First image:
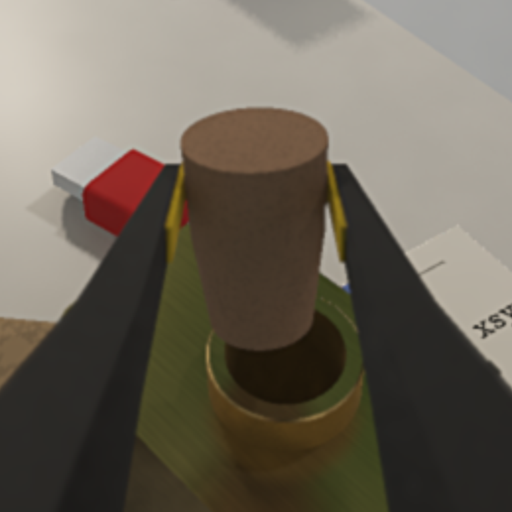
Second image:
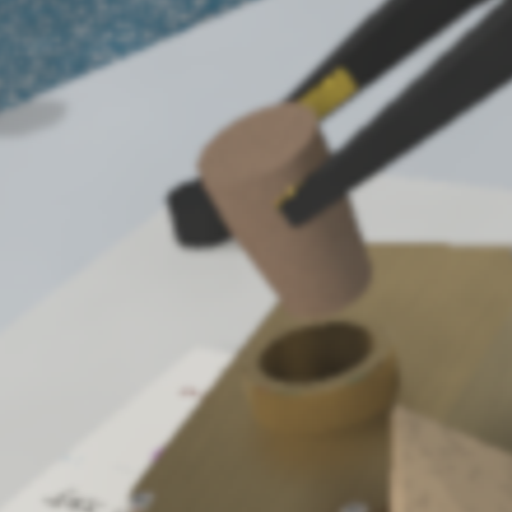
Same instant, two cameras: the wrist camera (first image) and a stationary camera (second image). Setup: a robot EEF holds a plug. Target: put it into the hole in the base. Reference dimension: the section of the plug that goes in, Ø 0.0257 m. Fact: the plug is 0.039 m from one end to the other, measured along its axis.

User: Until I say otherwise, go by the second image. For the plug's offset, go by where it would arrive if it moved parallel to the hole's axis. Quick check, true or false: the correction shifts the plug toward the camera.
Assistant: False
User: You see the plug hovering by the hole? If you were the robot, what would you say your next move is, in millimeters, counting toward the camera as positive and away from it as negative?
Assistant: -3.6 mm
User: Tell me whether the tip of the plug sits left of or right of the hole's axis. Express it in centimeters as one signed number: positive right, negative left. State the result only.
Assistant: 0.56
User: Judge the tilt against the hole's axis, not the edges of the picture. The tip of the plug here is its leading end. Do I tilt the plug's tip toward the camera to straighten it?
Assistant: Yes.
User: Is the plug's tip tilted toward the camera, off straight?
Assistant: No.
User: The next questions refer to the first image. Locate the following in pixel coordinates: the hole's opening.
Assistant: (285, 350)
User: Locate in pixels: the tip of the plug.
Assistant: (261, 316)
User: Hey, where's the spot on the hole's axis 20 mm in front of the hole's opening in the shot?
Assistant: (286, 285)
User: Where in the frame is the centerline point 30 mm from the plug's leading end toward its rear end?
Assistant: (256, 182)
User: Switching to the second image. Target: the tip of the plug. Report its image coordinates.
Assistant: (329, 287)
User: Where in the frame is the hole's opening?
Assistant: (316, 352)
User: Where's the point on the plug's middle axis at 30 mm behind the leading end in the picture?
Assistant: (273, 177)
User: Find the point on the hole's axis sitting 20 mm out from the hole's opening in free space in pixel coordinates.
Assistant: (298, 270)
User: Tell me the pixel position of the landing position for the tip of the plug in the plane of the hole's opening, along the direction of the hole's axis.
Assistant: (343, 354)
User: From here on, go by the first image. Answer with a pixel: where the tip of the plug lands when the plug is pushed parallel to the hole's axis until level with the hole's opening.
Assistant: (261, 368)
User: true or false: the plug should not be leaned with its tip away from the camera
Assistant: false
